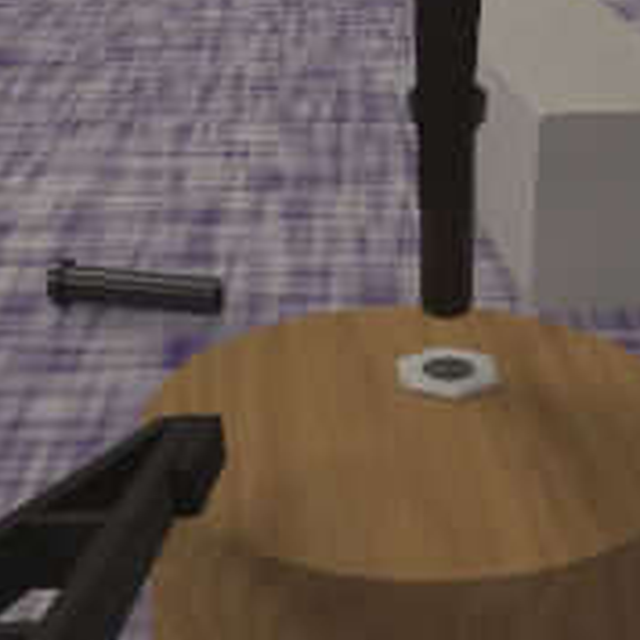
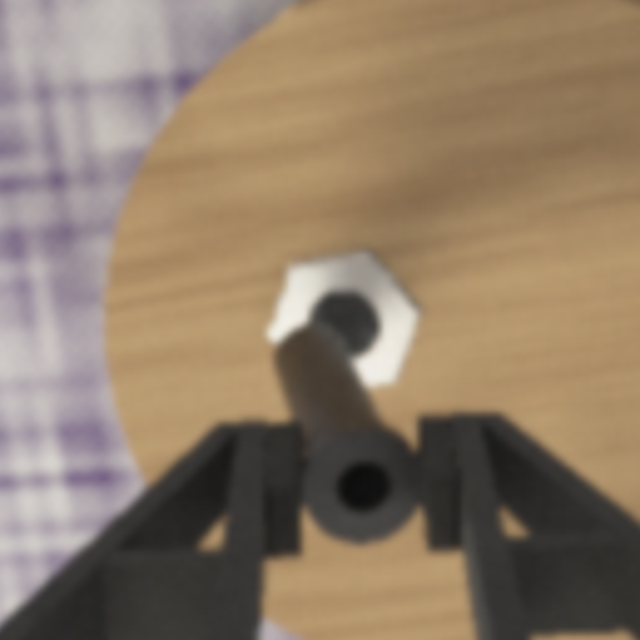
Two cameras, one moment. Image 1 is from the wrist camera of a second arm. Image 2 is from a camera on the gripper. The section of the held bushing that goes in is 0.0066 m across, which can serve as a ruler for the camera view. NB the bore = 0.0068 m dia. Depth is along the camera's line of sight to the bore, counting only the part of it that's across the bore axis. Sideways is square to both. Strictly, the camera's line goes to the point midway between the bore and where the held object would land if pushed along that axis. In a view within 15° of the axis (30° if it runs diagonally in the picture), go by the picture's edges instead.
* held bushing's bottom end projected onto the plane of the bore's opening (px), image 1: (444, 363)
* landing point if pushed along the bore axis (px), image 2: (326, 331)
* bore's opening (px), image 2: (343, 325)
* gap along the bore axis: 8.4 mm
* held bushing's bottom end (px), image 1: (446, 302)
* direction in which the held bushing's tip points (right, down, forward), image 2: [-0.15, -0.30, 0.94]

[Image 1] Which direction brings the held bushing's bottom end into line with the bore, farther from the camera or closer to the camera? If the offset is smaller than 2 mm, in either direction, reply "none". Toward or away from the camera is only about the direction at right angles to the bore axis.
none
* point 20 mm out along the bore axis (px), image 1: (452, 218)
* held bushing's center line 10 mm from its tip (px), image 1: (446, 237)
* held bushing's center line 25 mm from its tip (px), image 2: (354, 464)

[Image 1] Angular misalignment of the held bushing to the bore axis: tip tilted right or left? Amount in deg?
right, 1 deg
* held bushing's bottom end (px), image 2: (311, 359)
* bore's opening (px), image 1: (448, 368)

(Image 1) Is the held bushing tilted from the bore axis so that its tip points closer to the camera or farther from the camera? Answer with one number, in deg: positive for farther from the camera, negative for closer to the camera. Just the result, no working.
+16
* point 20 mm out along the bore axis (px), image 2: (307, 397)
